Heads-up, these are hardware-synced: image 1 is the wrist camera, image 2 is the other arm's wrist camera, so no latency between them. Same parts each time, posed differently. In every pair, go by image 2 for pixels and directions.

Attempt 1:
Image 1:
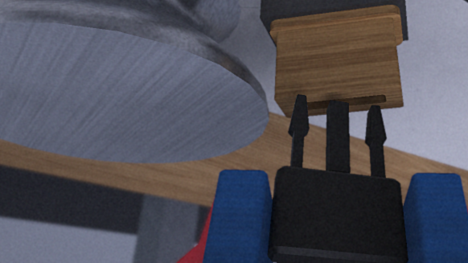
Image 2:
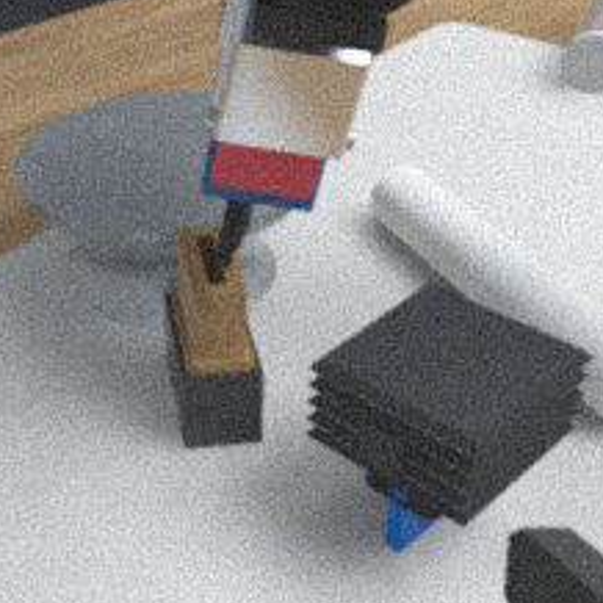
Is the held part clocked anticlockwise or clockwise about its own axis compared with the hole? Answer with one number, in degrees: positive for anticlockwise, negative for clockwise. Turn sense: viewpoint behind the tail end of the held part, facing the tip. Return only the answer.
-23
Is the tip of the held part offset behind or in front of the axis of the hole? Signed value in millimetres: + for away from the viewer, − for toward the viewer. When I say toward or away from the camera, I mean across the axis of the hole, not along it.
+0.8
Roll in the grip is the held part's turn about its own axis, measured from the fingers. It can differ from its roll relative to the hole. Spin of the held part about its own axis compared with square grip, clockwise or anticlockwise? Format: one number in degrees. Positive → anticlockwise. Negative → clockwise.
-12
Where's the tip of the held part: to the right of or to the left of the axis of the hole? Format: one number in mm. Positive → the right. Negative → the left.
+5.1
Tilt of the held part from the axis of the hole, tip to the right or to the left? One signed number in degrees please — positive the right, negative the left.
-11
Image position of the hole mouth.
(210, 258)
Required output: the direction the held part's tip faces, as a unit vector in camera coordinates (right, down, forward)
[-0.10, 0.81, 0.57]
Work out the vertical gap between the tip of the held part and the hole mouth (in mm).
2.9 mm

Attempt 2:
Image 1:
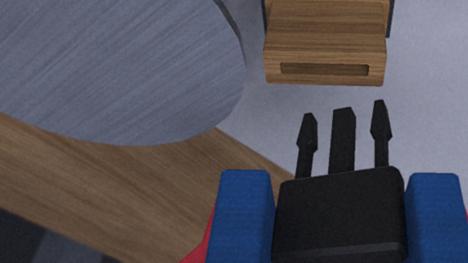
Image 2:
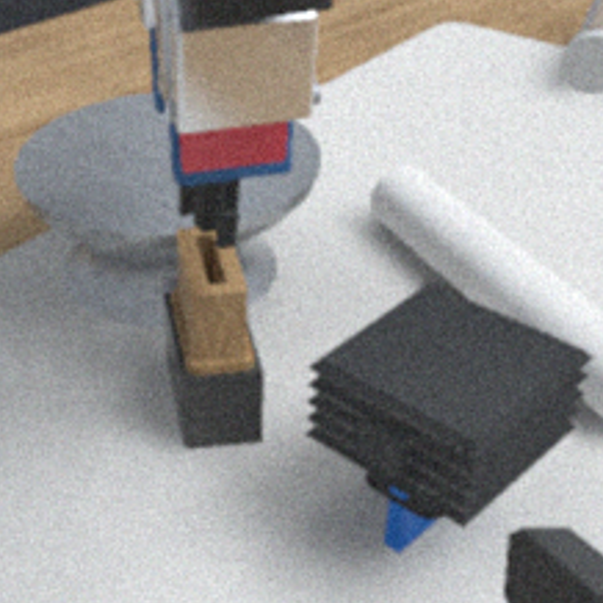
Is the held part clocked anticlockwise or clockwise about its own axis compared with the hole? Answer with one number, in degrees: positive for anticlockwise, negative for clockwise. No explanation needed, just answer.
+21
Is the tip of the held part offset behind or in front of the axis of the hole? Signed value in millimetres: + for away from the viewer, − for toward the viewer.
-5.9
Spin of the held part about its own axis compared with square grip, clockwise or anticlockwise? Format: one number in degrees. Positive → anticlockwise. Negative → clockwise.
+21
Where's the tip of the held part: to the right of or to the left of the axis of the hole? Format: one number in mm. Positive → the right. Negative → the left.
-1.2
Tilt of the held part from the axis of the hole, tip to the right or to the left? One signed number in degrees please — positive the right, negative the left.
-4
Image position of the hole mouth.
(210, 258)
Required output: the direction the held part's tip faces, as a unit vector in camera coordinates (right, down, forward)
[0.02, 0.84, 0.54]
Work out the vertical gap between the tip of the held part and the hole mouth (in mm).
12.6 mm
